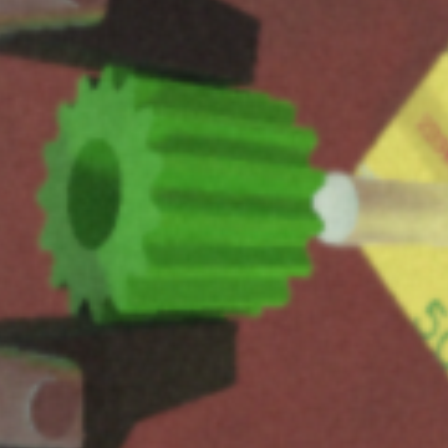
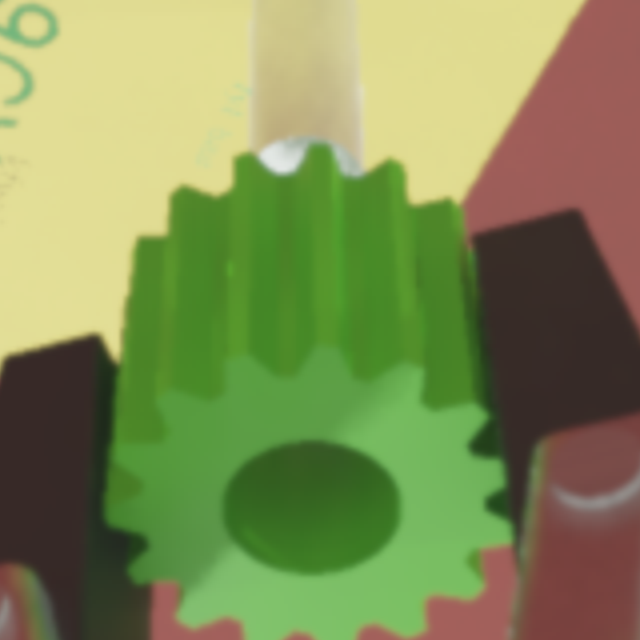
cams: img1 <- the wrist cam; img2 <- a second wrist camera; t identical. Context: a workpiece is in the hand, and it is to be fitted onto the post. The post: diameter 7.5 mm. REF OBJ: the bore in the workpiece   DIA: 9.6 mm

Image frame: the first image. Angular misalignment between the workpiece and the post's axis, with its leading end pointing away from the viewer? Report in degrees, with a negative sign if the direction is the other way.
0.2

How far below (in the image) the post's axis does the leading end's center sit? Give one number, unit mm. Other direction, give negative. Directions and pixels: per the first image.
0.0
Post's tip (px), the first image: (333, 208)
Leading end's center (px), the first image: (251, 203)
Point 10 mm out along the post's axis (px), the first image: (264, 204)
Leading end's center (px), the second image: (307, 297)
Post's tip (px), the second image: (306, 186)
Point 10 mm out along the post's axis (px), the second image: (307, 280)
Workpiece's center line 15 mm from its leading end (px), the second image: (310, 463)
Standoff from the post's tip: 11.7 mm
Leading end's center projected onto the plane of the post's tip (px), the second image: (306, 186)
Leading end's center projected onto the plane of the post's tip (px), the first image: (333, 208)
